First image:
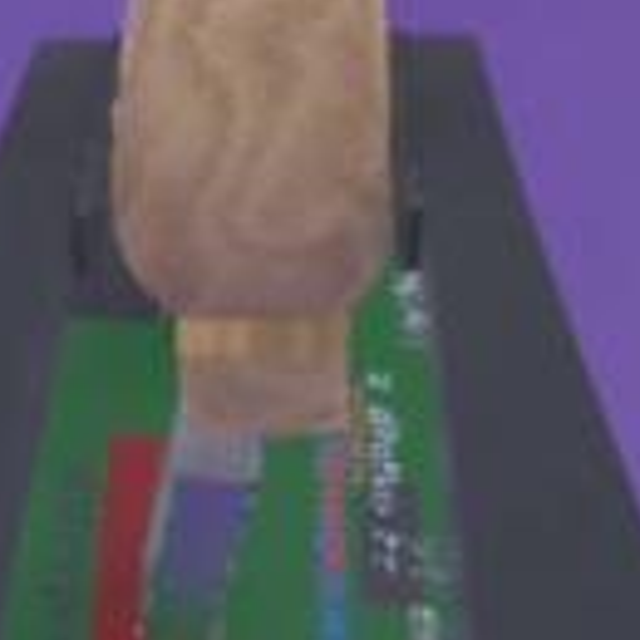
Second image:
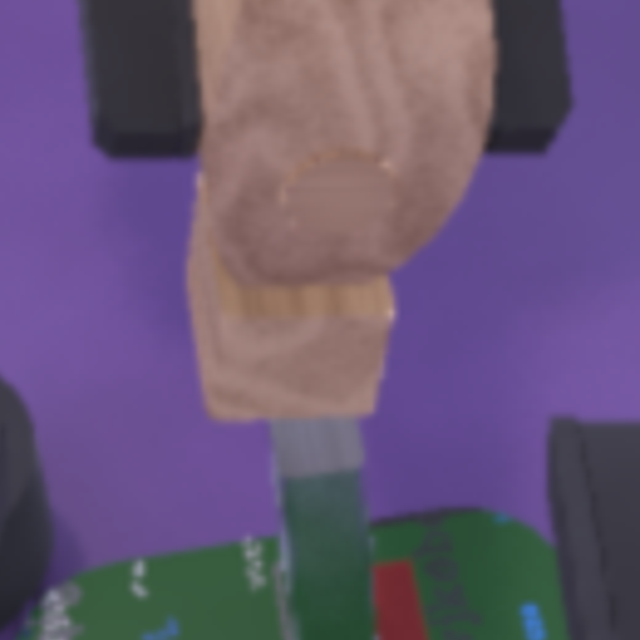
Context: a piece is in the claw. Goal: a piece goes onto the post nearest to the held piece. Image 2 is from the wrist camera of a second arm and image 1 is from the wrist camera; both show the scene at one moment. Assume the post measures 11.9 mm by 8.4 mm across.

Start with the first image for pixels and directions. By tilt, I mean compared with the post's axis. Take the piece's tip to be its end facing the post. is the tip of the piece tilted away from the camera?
yes
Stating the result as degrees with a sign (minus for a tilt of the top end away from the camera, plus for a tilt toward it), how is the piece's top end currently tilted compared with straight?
+2°
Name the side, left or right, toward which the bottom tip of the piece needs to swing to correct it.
left
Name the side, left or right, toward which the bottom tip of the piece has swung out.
right
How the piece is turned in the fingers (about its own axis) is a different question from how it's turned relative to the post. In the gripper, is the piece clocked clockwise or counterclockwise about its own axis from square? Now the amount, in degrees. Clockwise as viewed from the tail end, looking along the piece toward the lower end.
0 degrees
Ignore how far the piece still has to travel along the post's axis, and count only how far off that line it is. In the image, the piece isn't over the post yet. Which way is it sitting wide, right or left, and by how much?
Right, 2 mm
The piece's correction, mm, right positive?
-2 mm
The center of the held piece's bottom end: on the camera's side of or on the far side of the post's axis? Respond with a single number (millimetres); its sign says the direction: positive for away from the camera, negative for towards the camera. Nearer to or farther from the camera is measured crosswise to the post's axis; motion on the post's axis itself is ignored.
+1
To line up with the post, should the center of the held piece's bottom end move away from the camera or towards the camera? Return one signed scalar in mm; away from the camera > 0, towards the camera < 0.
-1
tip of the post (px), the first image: (221, 426)
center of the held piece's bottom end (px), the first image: (267, 349)
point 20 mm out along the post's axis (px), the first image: (251, 311)
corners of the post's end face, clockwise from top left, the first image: (184, 371), (263, 378), (260, 483), (177, 477)
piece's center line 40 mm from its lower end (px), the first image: (255, 75)
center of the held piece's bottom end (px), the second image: (277, 342)
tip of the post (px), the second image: (313, 425)
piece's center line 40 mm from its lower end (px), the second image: (332, 9)
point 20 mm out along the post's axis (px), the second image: (300, 283)
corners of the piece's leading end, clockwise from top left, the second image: (184, 271), (343, 268), (375, 417), (207, 423)
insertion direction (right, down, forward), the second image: [0.03, 0.74, 0.67]
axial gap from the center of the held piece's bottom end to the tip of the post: 13 mm
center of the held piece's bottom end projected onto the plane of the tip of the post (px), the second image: (287, 434)
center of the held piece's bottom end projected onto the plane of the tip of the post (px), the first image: (247, 422)
